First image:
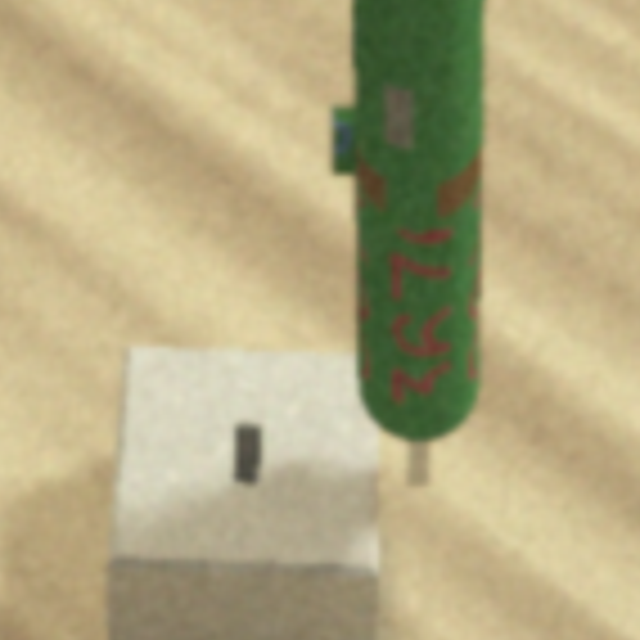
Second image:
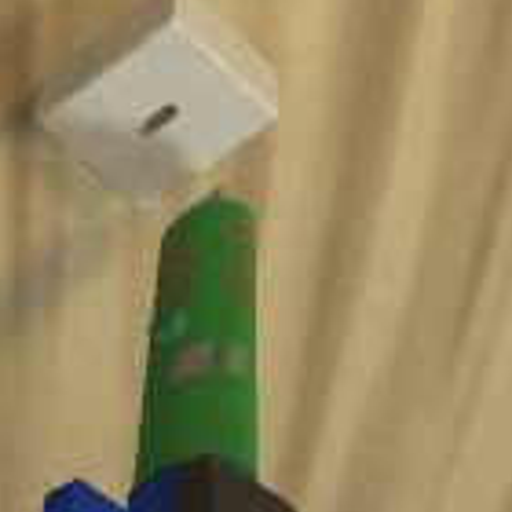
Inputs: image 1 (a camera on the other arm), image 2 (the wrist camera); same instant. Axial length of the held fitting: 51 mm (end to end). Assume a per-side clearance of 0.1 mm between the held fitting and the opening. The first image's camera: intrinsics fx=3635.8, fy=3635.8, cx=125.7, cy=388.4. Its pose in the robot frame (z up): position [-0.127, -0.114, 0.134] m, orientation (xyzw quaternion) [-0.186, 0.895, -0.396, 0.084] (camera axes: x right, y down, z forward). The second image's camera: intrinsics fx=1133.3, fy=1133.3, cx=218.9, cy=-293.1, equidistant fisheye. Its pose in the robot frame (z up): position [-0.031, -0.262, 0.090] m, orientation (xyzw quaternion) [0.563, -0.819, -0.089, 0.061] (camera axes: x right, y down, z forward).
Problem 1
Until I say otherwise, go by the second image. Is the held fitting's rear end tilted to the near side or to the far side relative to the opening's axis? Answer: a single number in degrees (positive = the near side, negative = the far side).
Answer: +2.7
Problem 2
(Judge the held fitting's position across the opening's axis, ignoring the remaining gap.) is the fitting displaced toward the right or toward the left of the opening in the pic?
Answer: toward the right
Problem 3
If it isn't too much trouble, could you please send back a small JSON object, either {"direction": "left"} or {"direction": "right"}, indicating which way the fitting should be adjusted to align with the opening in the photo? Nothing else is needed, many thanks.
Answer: {"direction": "left"}
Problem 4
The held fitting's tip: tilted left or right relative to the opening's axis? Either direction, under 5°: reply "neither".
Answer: neither
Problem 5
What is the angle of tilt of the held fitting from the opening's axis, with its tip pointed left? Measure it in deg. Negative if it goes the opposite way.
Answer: -1.4
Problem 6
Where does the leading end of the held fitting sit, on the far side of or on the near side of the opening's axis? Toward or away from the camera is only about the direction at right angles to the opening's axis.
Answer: far side
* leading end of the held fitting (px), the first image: (418, 461)
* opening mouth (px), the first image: (247, 452)
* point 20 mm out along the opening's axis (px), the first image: (255, 140)
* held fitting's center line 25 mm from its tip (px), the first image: (418, 52)
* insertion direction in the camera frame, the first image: [0.00, 0.74, 0.67]
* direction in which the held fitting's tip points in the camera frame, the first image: [0.05, 0.75, 0.66]
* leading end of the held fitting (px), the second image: (209, 199)
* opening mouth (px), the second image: (156, 121)
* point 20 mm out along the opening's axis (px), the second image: (142, 274)
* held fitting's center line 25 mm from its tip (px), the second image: (198, 397)
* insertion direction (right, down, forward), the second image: [0.00, -0.21, 0.98]
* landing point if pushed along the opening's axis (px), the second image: (209, 191)
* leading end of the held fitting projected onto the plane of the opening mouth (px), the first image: (417, 479)
